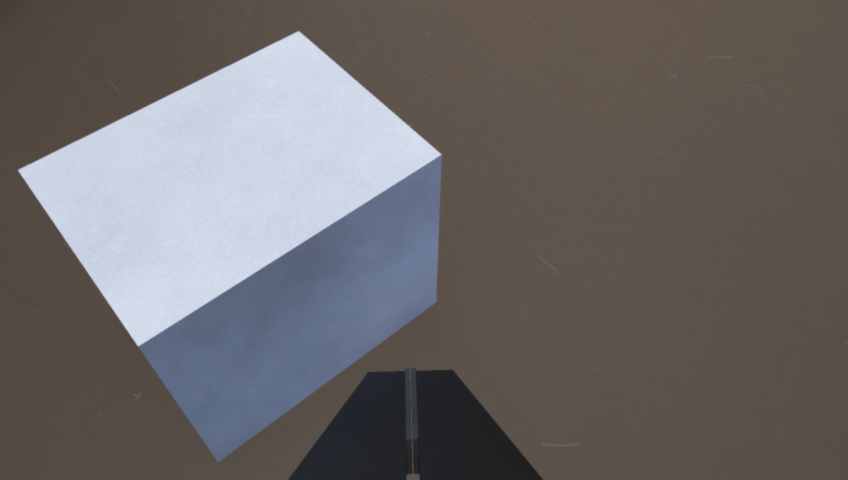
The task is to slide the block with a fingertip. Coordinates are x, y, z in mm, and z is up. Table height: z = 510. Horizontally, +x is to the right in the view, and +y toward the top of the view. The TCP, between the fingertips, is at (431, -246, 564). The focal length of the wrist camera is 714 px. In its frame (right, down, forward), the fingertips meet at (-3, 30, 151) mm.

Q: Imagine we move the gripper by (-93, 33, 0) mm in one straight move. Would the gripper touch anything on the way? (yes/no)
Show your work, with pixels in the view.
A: Path of the gripper's tip: (410, 383) to (23, 254)
Height above the table: 54 mm to 54 mm
After 34 mm, a finger hits the block at (222, 324).
Answer: yes

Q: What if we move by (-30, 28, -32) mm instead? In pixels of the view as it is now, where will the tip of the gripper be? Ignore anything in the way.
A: (300, 337)

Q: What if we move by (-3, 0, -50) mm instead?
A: (403, 461)
